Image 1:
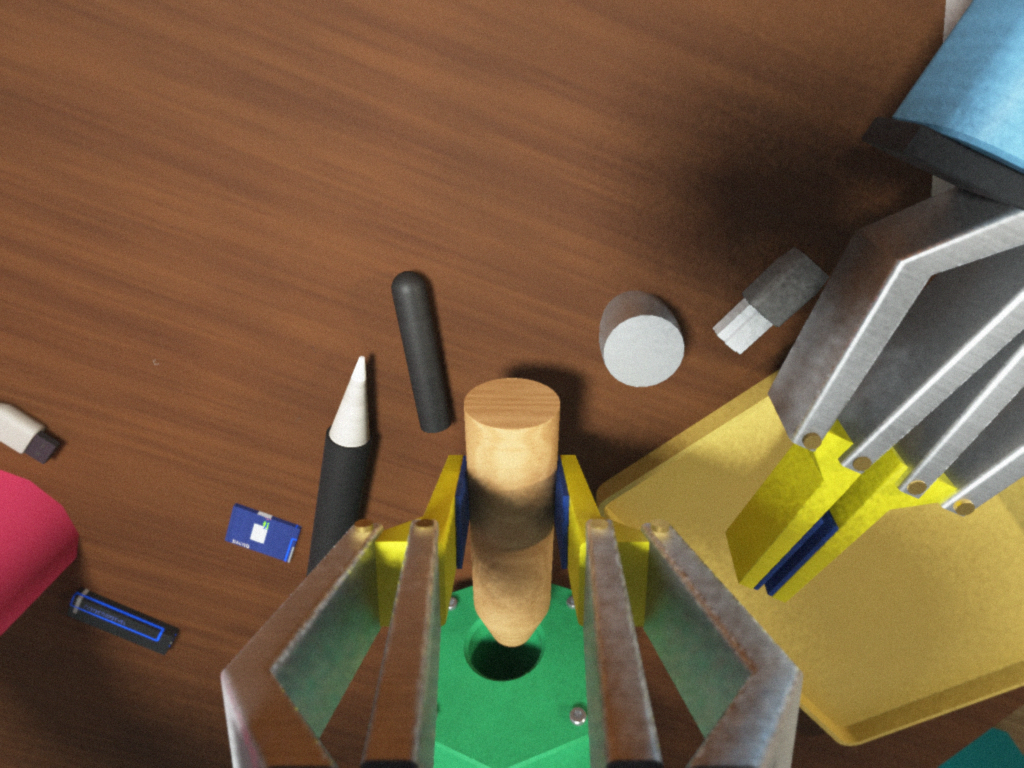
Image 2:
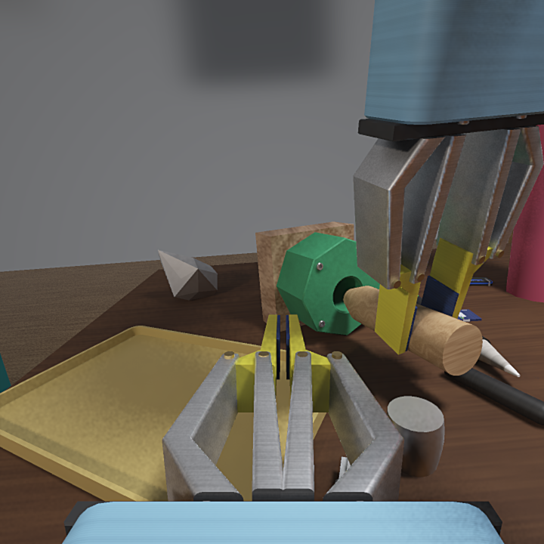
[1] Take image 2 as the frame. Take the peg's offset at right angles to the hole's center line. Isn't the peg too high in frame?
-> No
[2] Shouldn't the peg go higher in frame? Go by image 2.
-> Yes
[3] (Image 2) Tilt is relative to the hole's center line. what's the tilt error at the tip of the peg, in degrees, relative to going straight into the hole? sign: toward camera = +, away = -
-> -6°
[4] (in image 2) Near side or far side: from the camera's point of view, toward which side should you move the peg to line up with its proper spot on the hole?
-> Far side
